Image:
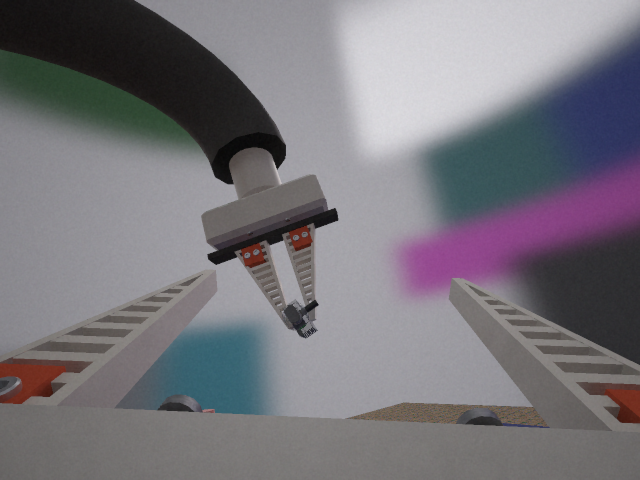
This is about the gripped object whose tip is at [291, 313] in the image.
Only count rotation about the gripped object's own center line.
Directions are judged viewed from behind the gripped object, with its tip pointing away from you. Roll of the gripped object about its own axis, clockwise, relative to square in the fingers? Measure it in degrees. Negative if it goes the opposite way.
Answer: 14.4
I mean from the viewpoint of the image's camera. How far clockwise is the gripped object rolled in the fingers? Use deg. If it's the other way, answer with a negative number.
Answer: -14.4
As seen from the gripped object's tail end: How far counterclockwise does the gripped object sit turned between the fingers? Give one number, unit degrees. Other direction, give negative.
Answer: -14.4
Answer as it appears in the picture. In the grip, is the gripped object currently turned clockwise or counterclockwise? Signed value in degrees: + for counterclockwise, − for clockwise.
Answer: 14.4
